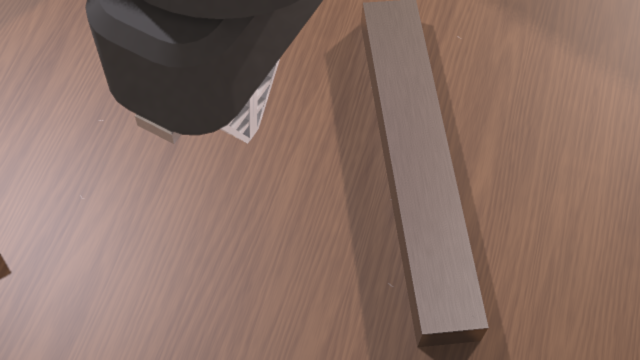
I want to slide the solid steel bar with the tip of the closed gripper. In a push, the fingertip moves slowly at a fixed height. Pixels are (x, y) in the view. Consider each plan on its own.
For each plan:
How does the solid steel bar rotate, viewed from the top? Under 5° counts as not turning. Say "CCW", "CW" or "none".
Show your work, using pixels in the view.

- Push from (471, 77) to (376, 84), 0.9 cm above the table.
Center of mass: (416, 156)
Looking along the push, its line passes 5.9 cm right of the center of mass.
Pushing on the right turns it counterclockwise.
Answer: CCW

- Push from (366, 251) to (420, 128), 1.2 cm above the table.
Center of mass: (416, 156)
Looking along the push, its line passes 0.4 cm left of the center of mass.
That leaves almost no lever to turn it.
Answer: none
